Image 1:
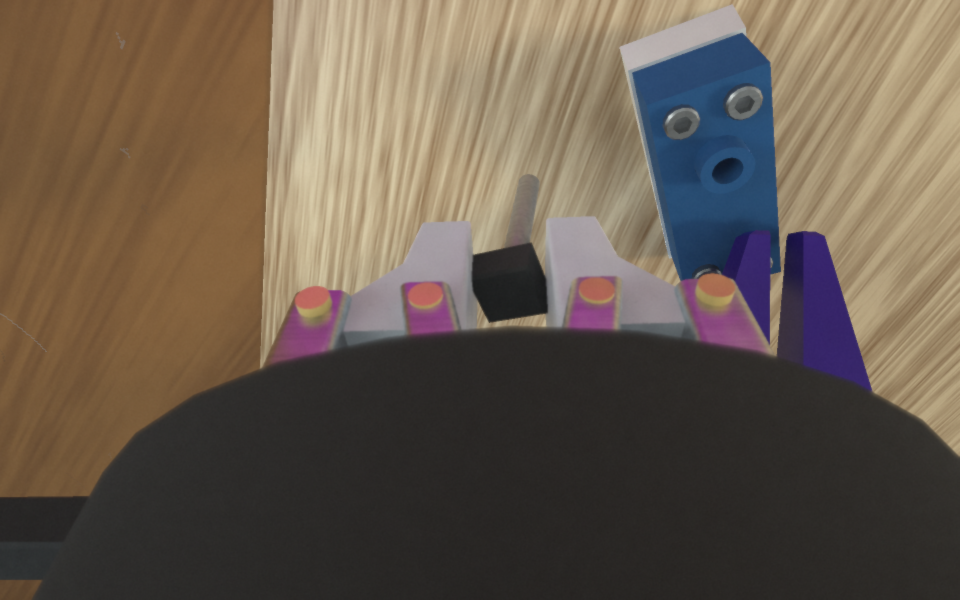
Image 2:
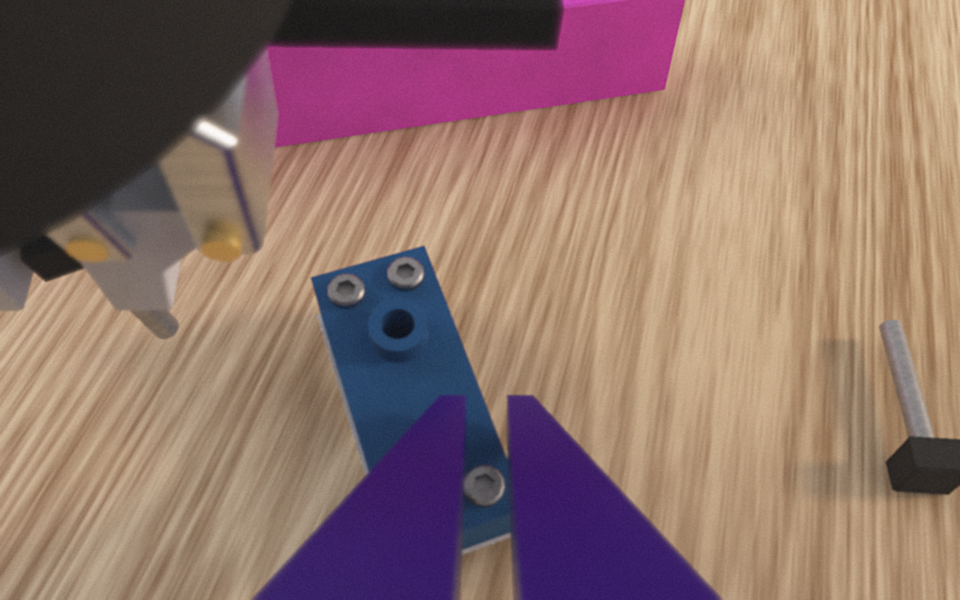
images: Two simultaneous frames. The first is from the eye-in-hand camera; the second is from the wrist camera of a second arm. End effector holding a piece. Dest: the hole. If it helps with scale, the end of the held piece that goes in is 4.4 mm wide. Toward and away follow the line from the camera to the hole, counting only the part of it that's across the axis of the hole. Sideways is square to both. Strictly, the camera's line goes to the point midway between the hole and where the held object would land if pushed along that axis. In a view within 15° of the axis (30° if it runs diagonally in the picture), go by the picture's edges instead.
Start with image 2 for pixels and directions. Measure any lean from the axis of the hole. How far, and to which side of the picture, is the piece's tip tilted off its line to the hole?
8° to the right
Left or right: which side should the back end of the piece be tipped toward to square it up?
Right
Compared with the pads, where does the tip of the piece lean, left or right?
right
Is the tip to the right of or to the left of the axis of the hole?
left
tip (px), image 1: [529, 183]
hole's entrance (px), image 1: [727, 171]
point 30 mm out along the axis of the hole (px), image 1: [783, 267]
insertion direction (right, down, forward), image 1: [0.02, -0.68, 0.73]
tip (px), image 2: [166, 327]
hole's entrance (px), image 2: [397, 324]
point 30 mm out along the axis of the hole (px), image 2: [388, 229]
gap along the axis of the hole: 0.5 mm
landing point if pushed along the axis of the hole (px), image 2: [167, 329]
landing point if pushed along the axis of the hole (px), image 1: [528, 182]
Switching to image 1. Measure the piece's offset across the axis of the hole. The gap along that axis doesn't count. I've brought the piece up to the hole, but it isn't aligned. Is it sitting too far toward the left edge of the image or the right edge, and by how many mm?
The left edge, 37.1 mm
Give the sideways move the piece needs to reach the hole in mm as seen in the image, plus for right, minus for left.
+37.1 mm
